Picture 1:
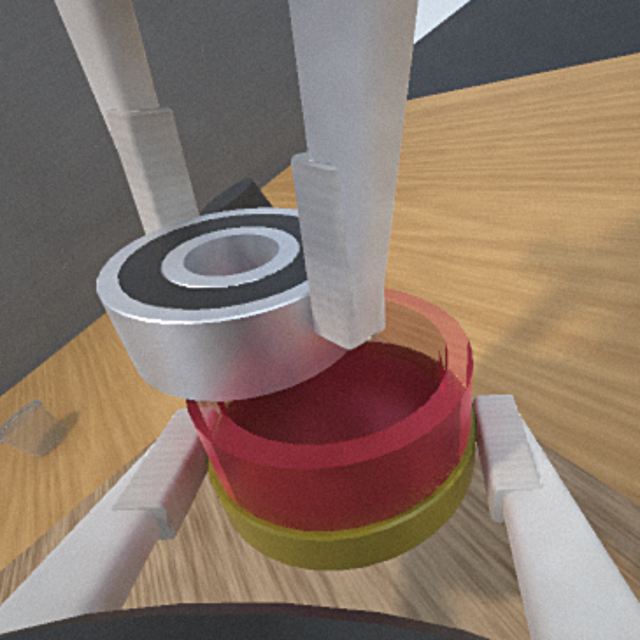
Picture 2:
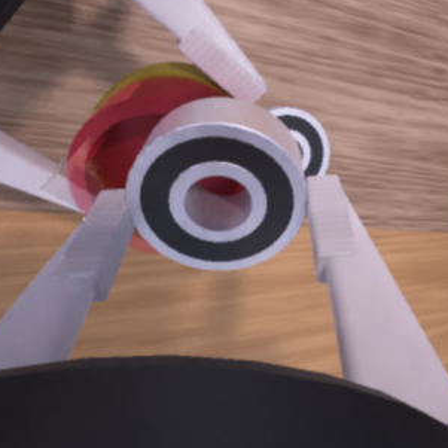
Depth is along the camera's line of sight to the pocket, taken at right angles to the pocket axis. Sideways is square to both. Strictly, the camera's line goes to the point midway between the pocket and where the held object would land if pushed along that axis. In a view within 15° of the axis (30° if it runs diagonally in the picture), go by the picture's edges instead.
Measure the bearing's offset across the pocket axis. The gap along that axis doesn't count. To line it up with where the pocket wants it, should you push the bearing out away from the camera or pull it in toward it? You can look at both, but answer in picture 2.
Push out

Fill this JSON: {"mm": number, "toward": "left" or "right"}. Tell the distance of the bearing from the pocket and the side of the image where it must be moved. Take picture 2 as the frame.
{"mm": 15.4, "toward": "left"}

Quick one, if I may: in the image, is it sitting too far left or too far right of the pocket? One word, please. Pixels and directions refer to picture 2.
right

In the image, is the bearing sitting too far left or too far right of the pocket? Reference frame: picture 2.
Right
